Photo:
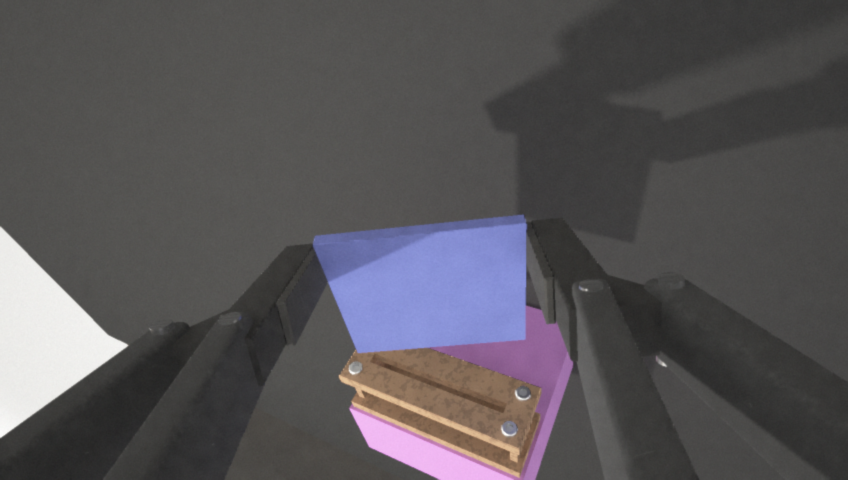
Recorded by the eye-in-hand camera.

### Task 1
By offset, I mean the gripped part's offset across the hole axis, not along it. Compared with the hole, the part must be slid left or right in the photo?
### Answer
Left
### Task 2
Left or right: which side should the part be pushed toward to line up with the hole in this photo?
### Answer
left
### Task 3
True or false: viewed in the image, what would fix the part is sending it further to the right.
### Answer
False
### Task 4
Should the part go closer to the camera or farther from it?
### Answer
Farther
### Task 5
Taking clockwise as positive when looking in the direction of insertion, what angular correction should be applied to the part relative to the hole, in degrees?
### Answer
27°
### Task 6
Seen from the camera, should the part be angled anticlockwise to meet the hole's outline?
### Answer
No
